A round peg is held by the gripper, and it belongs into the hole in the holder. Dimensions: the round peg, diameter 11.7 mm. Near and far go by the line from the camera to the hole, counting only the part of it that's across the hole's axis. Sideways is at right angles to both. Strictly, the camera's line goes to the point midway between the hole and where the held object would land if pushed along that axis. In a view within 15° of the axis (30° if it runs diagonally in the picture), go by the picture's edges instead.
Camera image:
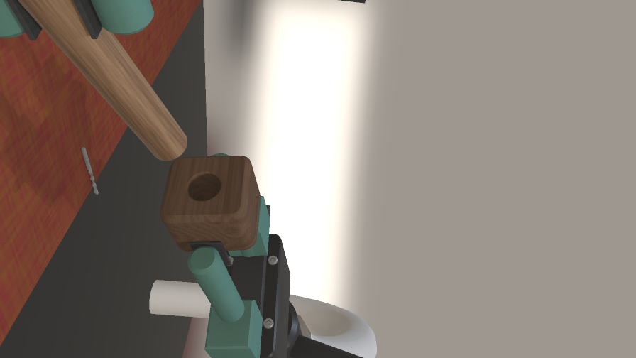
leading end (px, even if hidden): [171, 146]
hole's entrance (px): [204, 186]
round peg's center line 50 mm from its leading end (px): [84, 36]
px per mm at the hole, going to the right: 2.9
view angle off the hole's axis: 38.1°
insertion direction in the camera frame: [0.06, 0.58, 0.81]
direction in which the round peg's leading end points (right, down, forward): [0.14, 0.45, 0.88]
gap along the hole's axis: 22.7 mm
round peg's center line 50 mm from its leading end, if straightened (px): [108, 14]
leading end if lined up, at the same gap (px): [186, 145]
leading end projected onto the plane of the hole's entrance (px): [190, 187]

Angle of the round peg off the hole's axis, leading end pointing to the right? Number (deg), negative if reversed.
+8.0

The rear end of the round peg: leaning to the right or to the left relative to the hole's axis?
left

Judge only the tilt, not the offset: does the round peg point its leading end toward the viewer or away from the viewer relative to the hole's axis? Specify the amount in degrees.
away, 4.8°

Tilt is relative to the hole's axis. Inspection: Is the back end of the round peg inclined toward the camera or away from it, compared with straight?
The back end is inclined 4.8° toward the camera.
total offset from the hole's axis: 4.8 mm
